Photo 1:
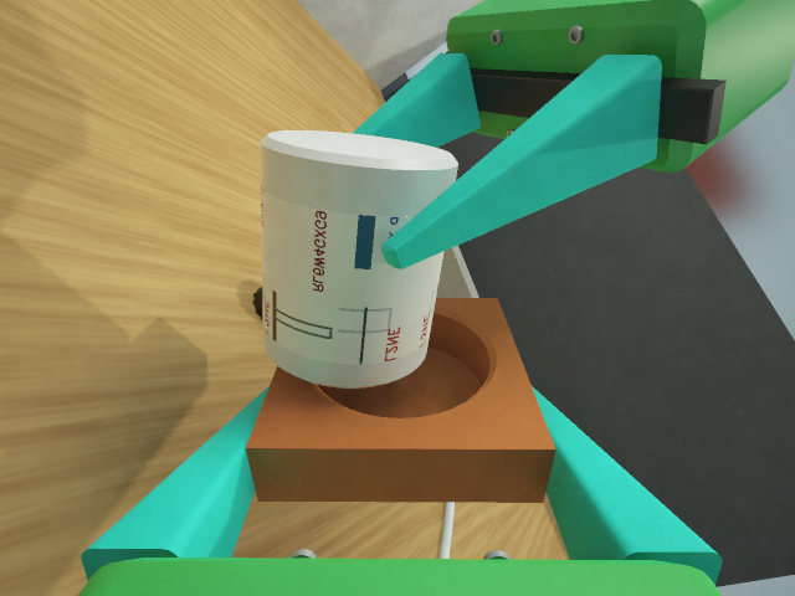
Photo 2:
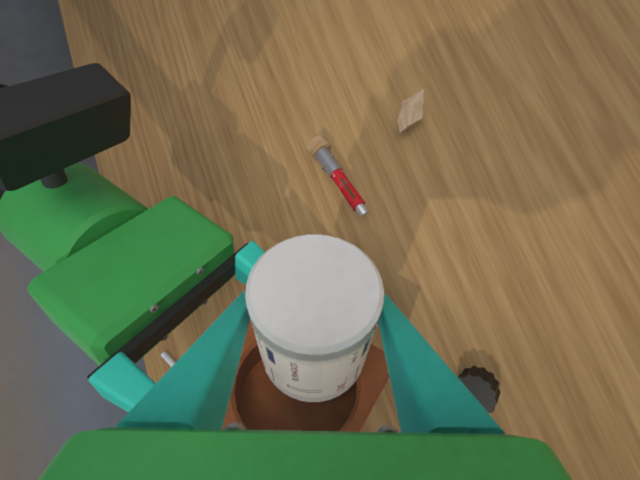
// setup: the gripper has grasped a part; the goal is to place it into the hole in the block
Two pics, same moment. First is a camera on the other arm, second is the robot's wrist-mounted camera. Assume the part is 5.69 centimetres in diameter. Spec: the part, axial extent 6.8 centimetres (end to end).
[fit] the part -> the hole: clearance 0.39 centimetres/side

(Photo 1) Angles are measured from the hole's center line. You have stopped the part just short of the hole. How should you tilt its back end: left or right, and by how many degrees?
Left, 7°
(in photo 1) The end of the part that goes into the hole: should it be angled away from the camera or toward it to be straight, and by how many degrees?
Away from the camera, 4°
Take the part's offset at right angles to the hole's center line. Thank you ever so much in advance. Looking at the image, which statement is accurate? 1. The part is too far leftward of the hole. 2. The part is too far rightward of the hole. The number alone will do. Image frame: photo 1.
1
